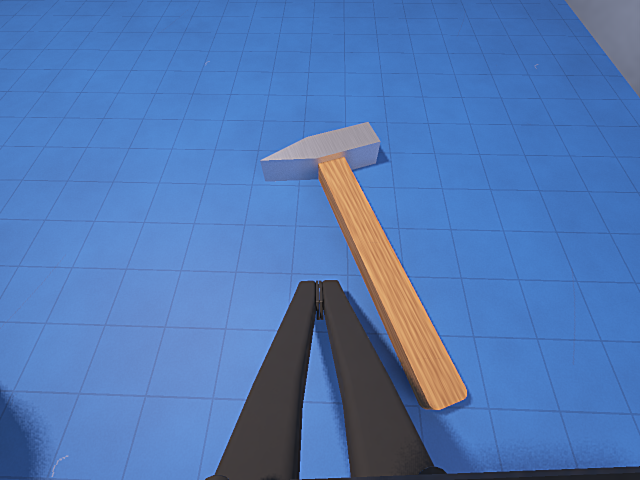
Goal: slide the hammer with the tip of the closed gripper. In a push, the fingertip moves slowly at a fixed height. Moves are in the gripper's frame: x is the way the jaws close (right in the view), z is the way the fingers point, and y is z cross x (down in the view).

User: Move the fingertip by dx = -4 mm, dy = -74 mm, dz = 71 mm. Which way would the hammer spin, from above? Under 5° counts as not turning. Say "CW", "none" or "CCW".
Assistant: CW

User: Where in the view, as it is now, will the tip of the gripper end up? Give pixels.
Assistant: (308, 150)

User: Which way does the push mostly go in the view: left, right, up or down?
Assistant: up

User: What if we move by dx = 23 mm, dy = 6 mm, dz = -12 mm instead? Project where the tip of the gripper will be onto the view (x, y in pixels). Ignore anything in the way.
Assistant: (365, 308)
